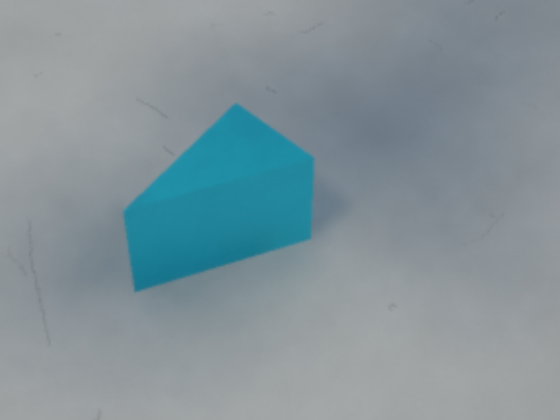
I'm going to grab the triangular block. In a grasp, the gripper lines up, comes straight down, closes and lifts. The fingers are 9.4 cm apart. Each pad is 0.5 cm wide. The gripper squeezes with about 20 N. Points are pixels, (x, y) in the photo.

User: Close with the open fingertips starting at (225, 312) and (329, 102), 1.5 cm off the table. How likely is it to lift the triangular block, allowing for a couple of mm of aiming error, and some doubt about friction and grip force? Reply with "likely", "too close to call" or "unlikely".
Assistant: too close to call
